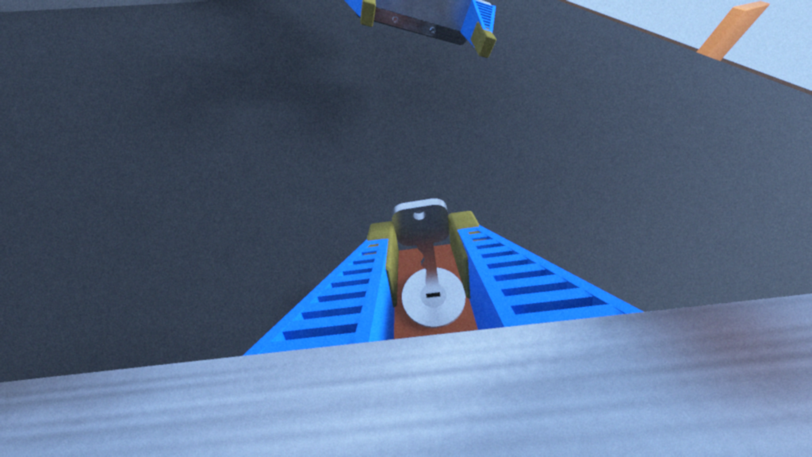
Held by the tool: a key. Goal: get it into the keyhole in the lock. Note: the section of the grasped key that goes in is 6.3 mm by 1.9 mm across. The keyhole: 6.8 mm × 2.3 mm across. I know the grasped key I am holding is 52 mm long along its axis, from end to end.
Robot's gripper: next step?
Swing the key's rear end 5 degrees nearer to the camera, pivoting on its leading end. Shift the key 1.0 mm further from the camera. Then guide it straight in.
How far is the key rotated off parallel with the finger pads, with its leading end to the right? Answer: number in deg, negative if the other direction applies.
2
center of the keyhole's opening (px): (433, 295)
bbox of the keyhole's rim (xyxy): [425, 291, 440, 298]
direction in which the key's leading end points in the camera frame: [0.16, 0.67, 0.72]
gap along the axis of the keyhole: 8.2 mm
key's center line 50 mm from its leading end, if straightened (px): (424, 217)
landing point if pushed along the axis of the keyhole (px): (433, 297)
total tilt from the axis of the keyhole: 5 degrees
